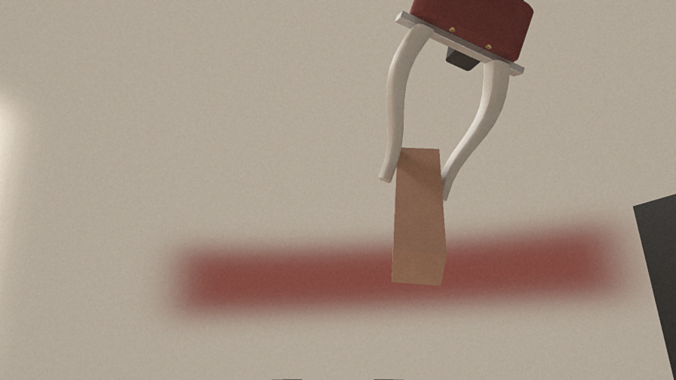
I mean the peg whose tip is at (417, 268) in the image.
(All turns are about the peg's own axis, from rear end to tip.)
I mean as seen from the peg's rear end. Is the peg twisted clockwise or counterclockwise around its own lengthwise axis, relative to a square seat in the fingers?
Clockwise
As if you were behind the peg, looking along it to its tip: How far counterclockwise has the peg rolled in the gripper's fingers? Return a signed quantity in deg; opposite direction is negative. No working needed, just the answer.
-26
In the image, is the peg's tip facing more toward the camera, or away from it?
Toward
